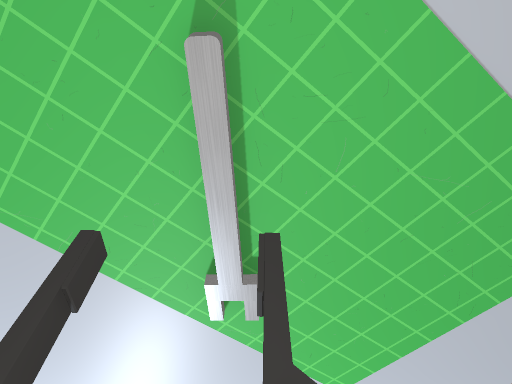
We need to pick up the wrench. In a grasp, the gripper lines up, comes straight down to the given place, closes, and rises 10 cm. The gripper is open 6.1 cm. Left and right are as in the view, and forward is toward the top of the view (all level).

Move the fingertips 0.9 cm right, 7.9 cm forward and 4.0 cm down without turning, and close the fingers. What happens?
The fingers miss it, and close on air.
